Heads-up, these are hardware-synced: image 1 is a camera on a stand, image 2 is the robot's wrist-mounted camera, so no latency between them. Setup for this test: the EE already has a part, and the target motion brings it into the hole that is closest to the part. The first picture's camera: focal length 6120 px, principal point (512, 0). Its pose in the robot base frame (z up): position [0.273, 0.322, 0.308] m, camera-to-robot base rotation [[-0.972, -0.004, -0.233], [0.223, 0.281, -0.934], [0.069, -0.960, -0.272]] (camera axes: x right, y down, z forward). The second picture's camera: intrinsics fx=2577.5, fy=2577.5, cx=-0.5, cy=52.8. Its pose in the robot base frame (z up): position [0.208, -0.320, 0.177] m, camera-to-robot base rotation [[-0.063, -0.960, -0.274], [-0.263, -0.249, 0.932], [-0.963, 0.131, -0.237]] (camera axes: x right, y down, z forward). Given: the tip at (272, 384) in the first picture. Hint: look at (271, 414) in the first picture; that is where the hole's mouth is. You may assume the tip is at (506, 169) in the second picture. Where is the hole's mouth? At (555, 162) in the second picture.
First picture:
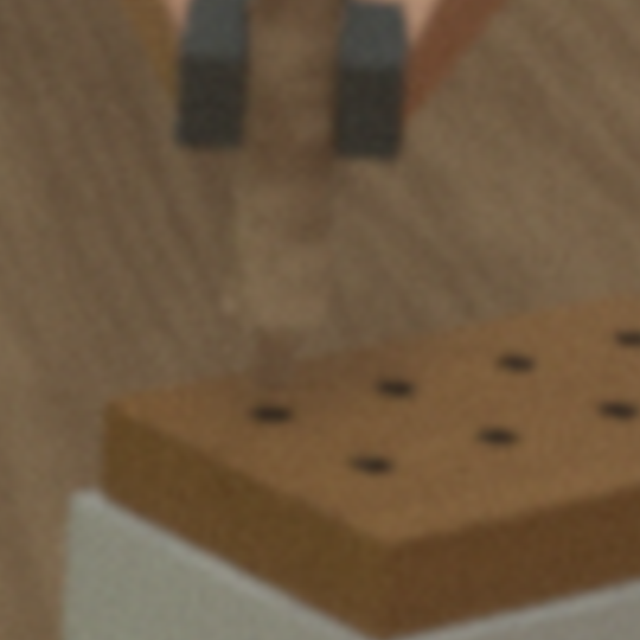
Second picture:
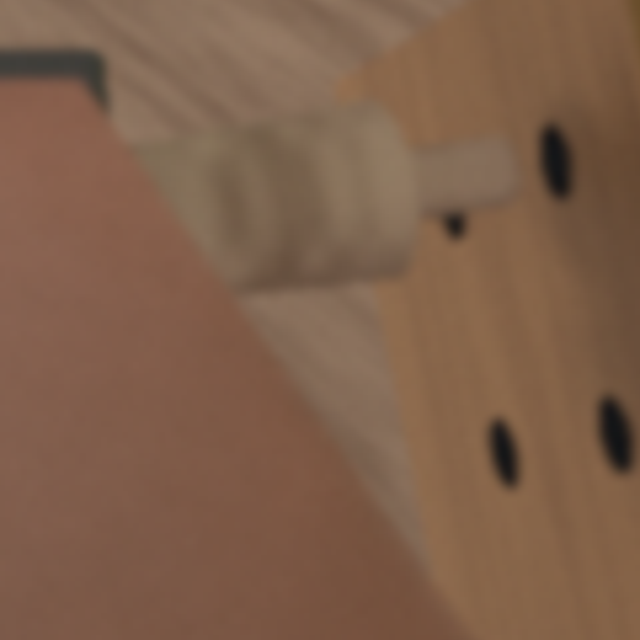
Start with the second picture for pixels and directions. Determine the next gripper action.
It's lined up and straight, so push it straight in.
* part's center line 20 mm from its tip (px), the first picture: (285, 178)
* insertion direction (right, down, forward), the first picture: [-0.07, 0.96, 0.27]
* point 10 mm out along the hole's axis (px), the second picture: (384, 188)
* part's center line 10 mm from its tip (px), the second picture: (332, 196)
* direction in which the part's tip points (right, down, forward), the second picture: [0.96, -0.13, 0.24]
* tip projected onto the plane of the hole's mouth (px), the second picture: (555, 162)
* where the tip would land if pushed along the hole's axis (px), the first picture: (271, 414)
